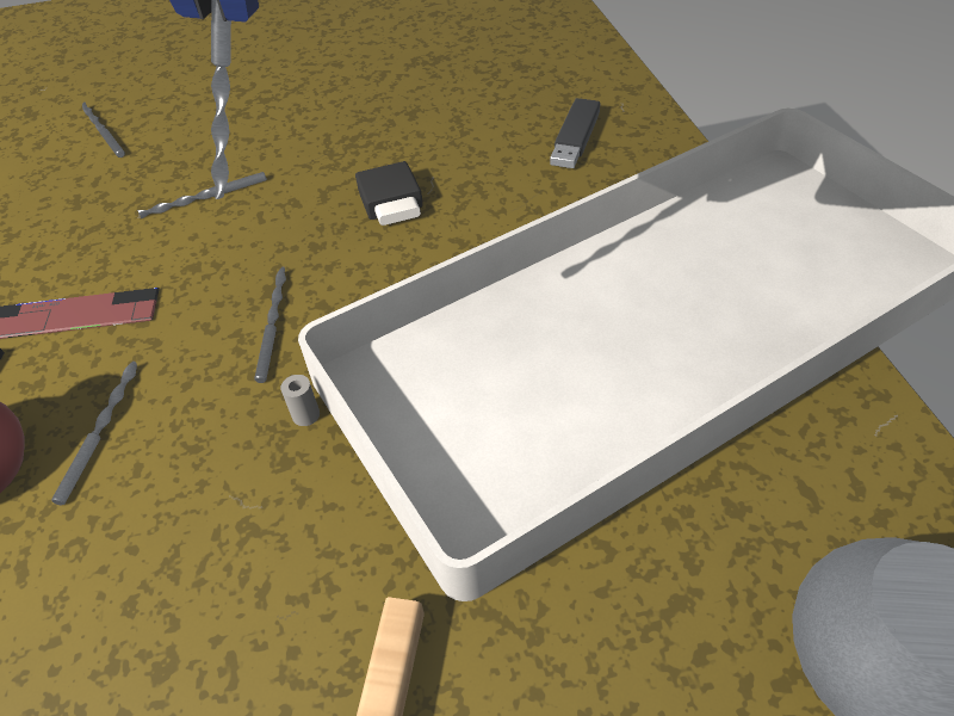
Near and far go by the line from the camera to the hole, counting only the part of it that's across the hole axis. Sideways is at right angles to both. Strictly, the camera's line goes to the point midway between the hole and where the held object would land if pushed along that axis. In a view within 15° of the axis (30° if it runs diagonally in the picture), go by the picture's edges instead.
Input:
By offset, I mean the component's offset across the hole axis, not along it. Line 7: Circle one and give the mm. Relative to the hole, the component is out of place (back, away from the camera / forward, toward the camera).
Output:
Forward, toward the camera, 1.1 mm

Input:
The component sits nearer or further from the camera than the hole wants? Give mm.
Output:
Nearer, 1.1 mm.

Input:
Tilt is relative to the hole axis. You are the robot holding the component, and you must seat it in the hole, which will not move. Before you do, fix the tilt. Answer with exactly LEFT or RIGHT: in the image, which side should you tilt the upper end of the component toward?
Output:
LEFT

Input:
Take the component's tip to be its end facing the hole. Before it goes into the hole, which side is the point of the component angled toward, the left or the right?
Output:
It's angled toward the left.

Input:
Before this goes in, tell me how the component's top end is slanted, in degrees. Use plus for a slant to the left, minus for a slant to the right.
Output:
-19°

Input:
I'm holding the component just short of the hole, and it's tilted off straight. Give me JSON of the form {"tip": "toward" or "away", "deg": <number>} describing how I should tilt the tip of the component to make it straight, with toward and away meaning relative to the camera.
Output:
{"tip": "away", "deg": 9}

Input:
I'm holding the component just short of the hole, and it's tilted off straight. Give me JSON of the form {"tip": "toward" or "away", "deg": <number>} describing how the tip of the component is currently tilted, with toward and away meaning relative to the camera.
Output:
{"tip": "toward", "deg": 9}

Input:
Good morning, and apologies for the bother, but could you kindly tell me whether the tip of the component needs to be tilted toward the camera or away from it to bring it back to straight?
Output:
Away

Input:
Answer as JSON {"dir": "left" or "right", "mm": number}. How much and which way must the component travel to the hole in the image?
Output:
{"dir": "right", "mm": 1.3}

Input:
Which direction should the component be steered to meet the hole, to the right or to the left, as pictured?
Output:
It should be steered to the right.
